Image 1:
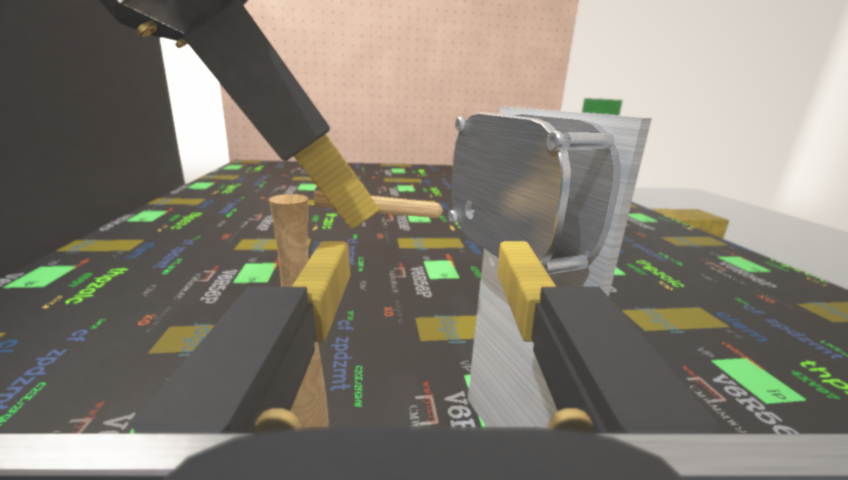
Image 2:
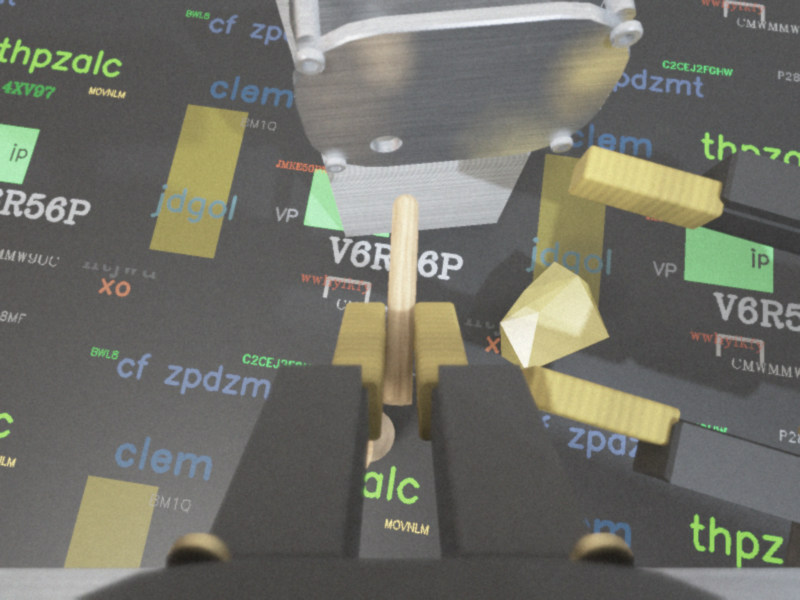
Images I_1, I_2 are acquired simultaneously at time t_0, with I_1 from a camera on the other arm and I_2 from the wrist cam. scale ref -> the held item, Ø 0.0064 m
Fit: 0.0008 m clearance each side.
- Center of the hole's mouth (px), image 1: x=469, y=209
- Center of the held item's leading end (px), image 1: x=441, y=211
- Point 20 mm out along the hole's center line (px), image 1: x=427, y=212
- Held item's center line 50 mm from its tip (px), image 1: x=316, y=198
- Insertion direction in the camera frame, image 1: [0.92, -0.09, 0.37]
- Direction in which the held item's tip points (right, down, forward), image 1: [0.95, 0.07, 0.29]
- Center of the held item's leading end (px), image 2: x=406, y=196
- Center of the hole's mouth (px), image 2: x=386, y=144
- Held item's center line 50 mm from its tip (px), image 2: x=397, y=399
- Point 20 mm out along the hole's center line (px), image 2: x=393, y=217
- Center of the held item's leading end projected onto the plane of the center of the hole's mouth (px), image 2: x=400, y=140
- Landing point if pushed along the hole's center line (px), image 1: x=474, y=208
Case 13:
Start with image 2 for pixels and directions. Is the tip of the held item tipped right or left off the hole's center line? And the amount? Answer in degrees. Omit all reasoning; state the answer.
Right, 8 deg
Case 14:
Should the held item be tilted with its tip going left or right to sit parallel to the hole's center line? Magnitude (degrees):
Left, 8 deg
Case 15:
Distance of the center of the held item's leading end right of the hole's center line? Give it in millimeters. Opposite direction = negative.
3.7
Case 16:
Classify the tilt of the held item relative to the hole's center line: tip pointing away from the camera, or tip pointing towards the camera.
Away
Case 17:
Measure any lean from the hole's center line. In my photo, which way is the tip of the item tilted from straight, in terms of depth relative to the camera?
Away from the camera
